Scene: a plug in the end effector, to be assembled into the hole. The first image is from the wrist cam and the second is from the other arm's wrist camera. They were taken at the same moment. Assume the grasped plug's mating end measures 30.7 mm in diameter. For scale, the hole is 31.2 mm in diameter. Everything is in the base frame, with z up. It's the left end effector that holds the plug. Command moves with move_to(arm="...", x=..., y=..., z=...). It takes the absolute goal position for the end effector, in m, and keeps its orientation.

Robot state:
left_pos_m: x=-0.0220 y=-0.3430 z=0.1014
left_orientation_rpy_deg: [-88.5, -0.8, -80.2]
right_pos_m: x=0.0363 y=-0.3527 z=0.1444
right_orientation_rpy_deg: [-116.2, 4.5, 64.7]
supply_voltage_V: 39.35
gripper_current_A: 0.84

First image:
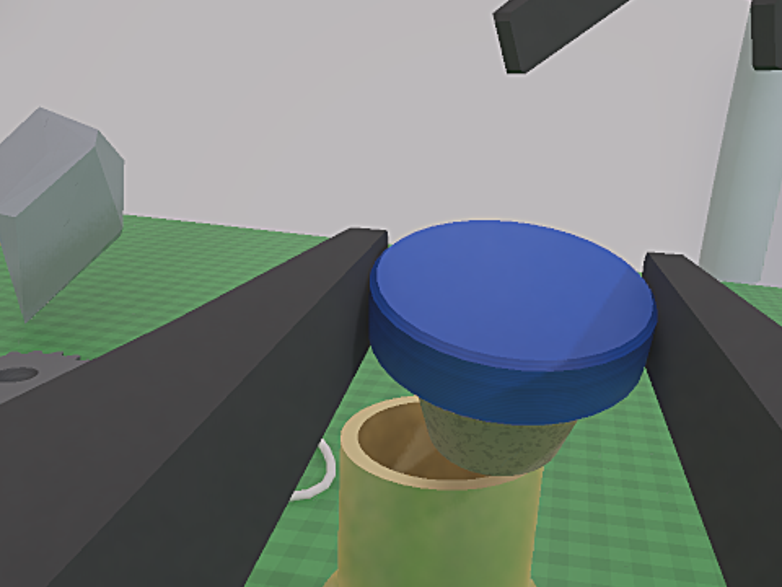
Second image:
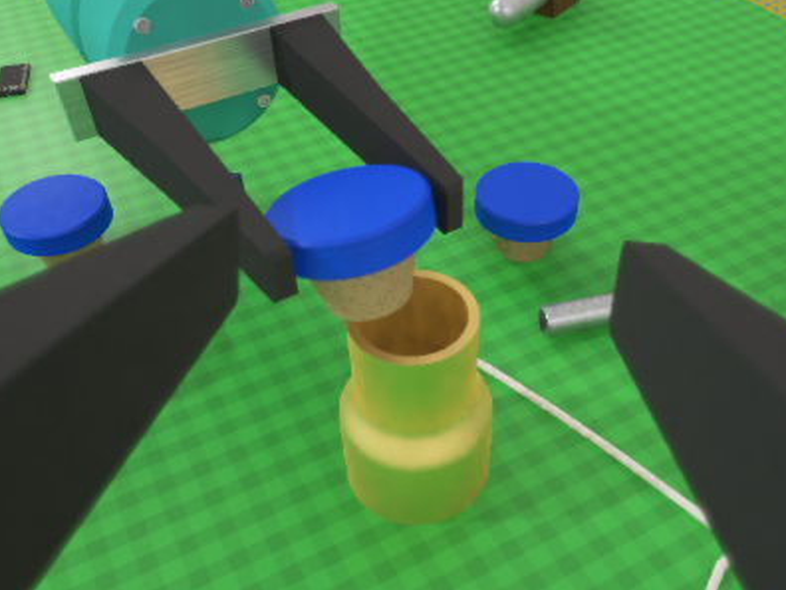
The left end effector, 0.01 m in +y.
move_to(arm="left", x=-0.0220, y=-0.3330, z=0.1014)
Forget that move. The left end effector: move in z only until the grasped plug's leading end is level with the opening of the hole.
move_to(arm="left", x=-0.0220, y=-0.3430, z=0.0954)
